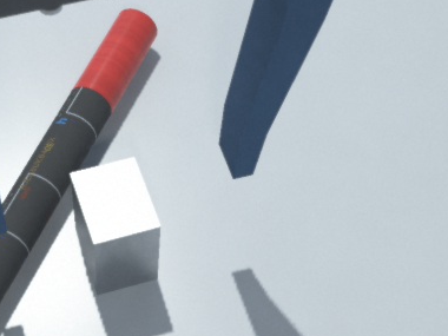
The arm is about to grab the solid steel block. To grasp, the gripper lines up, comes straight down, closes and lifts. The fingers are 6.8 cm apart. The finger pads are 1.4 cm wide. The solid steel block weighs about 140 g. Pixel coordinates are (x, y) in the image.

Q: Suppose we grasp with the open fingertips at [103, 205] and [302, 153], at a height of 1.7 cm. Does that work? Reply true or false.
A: false
